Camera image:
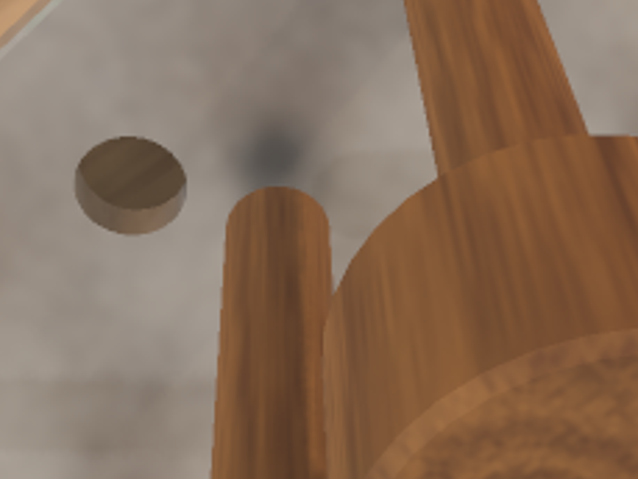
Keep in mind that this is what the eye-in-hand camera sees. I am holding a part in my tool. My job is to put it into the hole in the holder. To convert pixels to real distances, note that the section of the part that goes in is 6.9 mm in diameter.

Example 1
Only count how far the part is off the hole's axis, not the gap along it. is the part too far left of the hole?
no

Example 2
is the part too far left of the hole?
no
